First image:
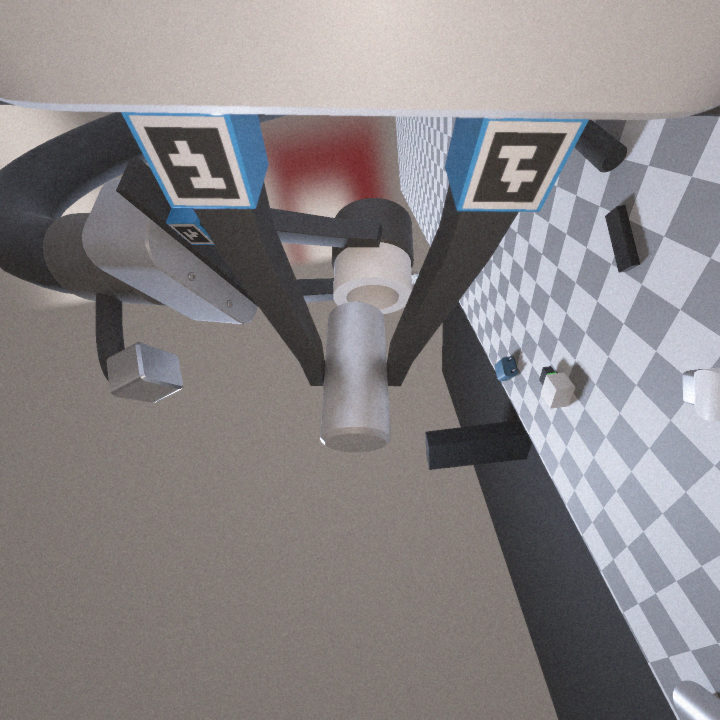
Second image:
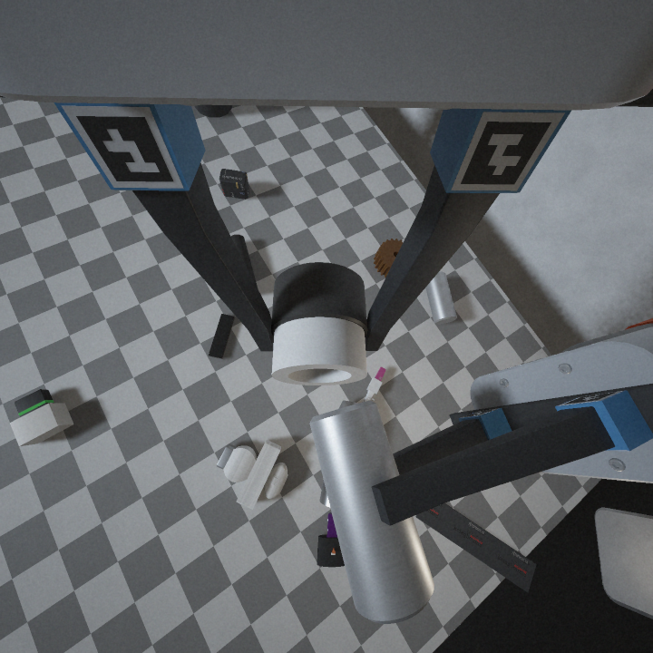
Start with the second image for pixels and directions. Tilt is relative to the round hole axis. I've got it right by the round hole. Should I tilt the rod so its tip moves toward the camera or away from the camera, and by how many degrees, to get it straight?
Tip away from the camera, 5°
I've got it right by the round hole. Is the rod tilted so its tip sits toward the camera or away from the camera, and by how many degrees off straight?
Tip toward the camera, 5°
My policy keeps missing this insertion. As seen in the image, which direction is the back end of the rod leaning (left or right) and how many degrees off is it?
Right, 15 degrees
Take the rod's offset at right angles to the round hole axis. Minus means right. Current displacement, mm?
-8.9 mm
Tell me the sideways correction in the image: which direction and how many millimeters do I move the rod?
Left, 8.9 mm
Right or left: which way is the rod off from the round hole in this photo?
It's off to the right.
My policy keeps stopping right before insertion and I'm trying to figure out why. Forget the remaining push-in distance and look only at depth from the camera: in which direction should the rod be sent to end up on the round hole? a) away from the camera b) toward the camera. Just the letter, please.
a
